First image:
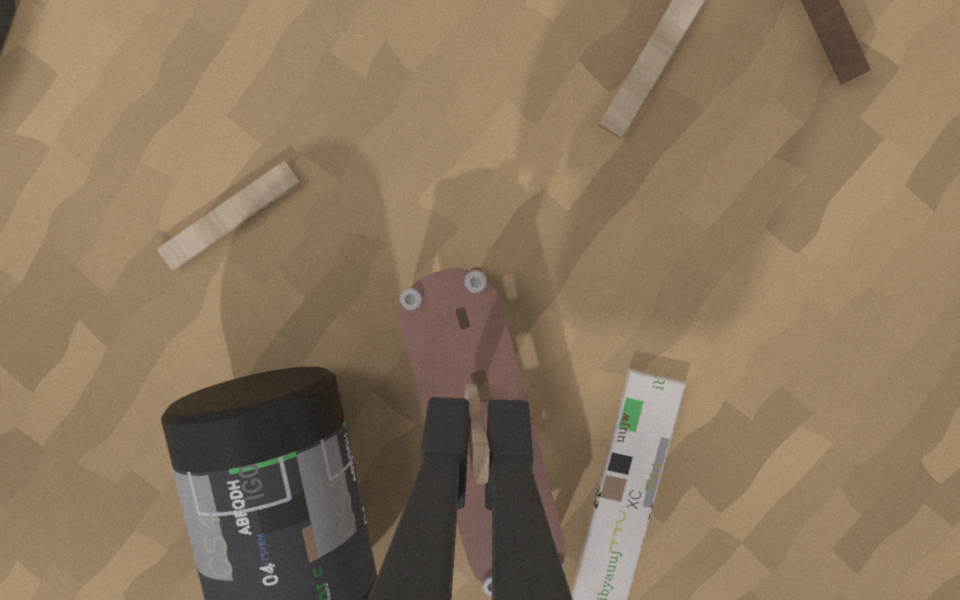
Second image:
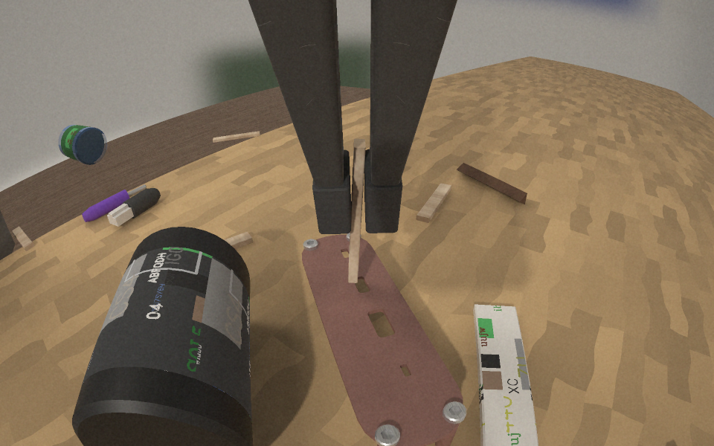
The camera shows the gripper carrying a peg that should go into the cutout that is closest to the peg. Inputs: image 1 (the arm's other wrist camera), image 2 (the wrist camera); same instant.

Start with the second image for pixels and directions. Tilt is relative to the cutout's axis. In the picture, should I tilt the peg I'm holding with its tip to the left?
No

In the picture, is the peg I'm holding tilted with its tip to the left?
Yes

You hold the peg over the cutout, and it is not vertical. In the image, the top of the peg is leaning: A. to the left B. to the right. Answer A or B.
B

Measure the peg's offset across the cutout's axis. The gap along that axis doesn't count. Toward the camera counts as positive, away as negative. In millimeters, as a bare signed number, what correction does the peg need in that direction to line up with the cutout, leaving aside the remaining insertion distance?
-2.0

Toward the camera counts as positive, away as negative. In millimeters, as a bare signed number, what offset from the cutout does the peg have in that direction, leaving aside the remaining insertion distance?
2.0

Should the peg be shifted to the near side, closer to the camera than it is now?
No

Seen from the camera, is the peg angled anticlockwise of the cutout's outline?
No

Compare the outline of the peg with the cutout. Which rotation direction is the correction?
Counterclockwise

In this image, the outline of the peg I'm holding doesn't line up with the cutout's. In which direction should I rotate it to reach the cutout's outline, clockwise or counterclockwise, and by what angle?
Counterclockwise, 17°.

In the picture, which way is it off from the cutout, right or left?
left

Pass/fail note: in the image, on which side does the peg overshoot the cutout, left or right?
Left

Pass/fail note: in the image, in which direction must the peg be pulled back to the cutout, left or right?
Right
